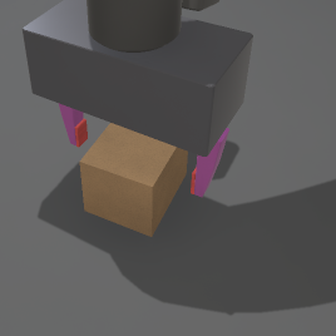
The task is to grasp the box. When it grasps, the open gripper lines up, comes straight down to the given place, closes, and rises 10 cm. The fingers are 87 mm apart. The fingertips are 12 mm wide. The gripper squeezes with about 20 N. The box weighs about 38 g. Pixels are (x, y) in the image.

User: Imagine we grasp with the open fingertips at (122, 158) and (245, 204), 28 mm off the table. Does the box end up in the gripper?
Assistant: No
